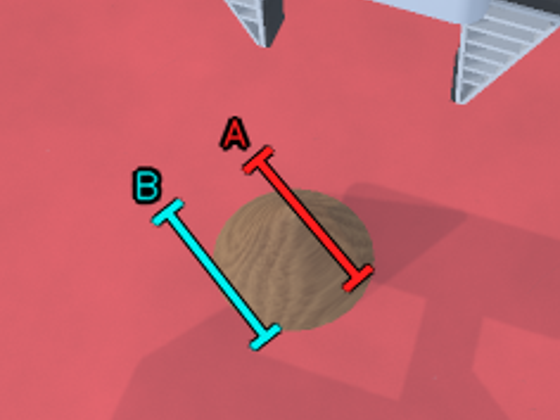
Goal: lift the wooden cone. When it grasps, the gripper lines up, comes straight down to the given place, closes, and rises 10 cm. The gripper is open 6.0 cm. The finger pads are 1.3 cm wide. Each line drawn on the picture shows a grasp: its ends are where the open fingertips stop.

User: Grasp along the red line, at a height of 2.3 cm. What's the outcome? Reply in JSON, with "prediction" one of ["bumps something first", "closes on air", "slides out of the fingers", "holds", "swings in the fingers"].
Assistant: {"prediction": "slides out of the fingers"}
